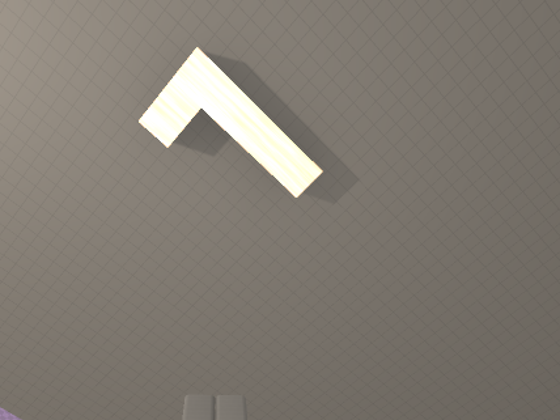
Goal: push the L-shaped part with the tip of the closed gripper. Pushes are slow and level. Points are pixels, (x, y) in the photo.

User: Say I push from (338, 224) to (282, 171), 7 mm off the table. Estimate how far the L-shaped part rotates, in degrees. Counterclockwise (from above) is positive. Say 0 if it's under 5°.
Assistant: 0
